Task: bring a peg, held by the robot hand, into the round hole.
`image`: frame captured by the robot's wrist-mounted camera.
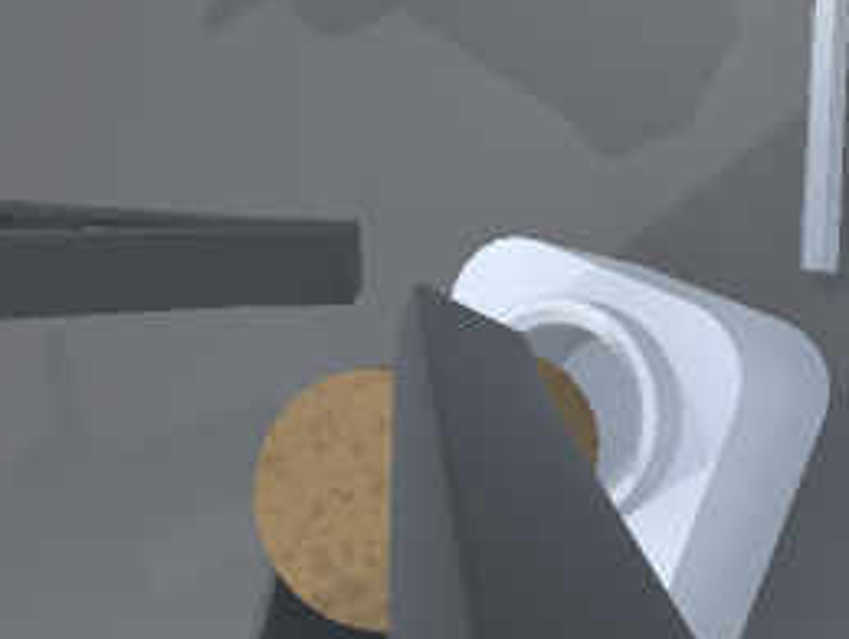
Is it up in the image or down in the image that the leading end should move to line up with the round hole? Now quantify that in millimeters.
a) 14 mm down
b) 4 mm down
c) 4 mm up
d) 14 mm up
c

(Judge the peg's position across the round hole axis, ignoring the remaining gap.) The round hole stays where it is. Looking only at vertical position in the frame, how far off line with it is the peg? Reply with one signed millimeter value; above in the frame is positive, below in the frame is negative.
-4 mm

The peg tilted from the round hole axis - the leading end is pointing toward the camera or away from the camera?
away

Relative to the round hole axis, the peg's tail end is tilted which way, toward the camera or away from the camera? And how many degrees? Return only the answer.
18° toward

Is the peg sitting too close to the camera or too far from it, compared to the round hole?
Too far

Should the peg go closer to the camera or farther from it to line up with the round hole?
Closer

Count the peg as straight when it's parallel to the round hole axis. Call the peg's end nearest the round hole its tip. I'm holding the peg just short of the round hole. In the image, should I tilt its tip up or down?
Down

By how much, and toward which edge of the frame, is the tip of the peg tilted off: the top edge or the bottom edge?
5° toward the top edge

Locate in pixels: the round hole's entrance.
x=548, y=410

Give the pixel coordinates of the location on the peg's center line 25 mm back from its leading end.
x=465, y=458

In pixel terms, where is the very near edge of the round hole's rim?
x=630, y=411

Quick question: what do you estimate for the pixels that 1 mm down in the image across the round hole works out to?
6.7

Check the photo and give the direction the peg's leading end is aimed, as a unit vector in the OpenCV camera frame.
[0.34, 0.08, 0.94]

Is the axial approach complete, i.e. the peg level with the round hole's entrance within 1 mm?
no

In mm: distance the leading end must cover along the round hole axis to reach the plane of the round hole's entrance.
10 mm

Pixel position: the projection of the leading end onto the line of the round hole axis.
x=515, y=409

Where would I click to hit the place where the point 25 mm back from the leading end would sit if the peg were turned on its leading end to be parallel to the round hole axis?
x=410, y=440

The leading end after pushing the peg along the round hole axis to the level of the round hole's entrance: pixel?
x=543, y=440
